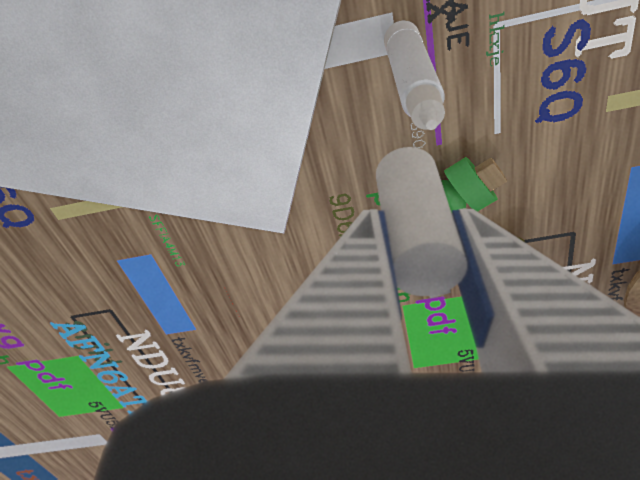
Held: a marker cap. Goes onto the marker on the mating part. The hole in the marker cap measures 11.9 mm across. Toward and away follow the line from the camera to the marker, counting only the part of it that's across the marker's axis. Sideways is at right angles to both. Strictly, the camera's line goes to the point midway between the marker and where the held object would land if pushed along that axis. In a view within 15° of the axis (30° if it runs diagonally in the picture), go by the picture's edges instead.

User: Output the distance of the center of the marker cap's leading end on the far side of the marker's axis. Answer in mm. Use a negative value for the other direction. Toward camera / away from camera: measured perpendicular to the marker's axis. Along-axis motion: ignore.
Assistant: -6.9
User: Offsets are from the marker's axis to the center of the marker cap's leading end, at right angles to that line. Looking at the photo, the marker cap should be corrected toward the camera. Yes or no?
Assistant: No
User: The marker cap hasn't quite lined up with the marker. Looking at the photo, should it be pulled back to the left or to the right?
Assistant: It should be pulled back to the right.
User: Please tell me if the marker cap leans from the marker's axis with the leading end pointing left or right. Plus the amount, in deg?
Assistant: 0 degrees
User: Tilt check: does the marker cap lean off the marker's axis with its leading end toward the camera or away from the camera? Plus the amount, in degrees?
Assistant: 0 degrees
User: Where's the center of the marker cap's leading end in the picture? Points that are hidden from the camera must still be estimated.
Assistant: (405, 172)
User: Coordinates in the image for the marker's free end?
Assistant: (431, 124)
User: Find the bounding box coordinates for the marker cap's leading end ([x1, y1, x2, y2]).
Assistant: [375, 146, 435, 196]
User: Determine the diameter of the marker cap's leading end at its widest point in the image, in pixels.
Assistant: 61 px
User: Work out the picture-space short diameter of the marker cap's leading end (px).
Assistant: 49 px
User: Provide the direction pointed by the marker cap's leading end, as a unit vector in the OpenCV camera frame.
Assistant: [-0.01, -0.65, 0.76]
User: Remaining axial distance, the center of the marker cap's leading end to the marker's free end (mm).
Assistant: 28.1 mm
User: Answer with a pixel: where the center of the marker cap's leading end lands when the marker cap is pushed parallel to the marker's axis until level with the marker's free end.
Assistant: (392, 115)
